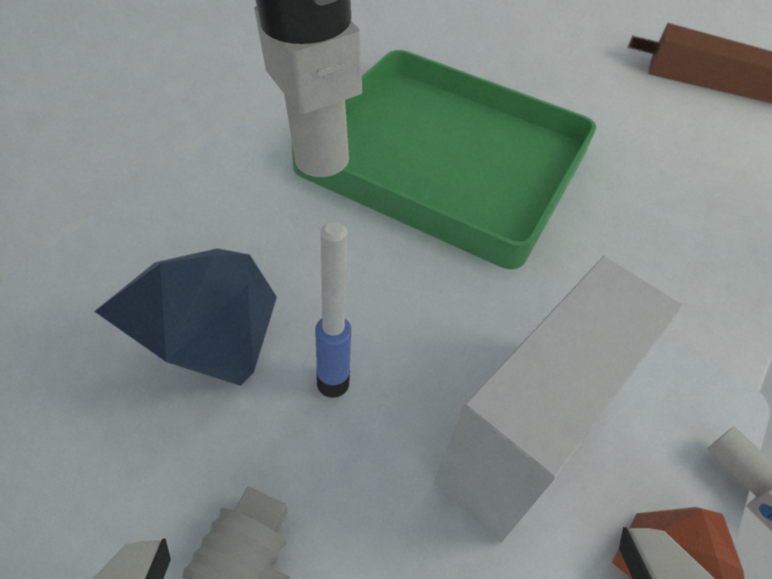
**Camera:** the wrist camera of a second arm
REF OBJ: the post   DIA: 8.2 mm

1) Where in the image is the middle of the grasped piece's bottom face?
(322, 159)

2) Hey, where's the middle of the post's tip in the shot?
(333, 228)

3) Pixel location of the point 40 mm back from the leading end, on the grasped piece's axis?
(304, 11)

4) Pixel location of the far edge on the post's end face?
(333, 222)

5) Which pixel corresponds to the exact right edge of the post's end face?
(342, 228)

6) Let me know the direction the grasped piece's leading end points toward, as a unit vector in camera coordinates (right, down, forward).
[0.00, 0.59, 0.81]

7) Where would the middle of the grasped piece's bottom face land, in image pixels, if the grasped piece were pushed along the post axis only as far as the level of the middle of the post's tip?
(323, 231)

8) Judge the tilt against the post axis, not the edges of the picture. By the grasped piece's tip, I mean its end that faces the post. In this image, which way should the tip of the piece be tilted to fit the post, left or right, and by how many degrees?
Left, 4 degrees

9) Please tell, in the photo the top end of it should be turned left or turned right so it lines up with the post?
right

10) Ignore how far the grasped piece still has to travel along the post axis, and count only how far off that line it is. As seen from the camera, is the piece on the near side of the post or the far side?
near

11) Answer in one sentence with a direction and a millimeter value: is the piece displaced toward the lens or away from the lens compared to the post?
It is displaced 1.2 mm toward the lens.

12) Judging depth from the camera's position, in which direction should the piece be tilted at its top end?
Away from the camera's position

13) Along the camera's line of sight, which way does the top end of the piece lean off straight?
Toward the camera
